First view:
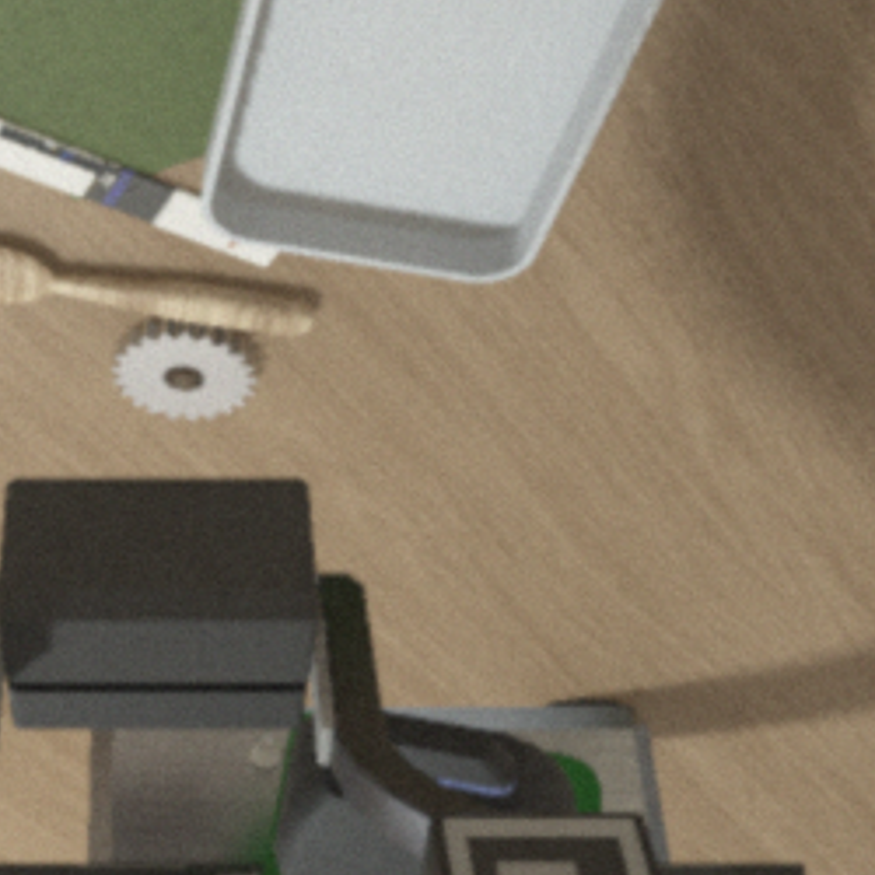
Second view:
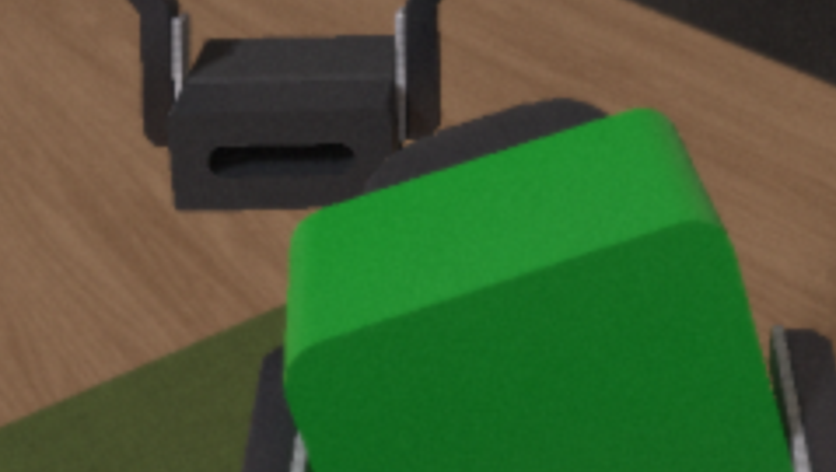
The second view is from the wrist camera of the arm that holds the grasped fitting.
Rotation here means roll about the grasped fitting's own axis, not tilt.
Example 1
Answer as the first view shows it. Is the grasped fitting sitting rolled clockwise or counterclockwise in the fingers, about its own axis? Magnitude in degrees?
14° clockwise

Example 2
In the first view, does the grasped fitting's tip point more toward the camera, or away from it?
Toward

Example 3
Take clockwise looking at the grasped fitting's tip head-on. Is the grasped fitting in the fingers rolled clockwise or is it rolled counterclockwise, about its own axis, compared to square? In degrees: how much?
14° clockwise
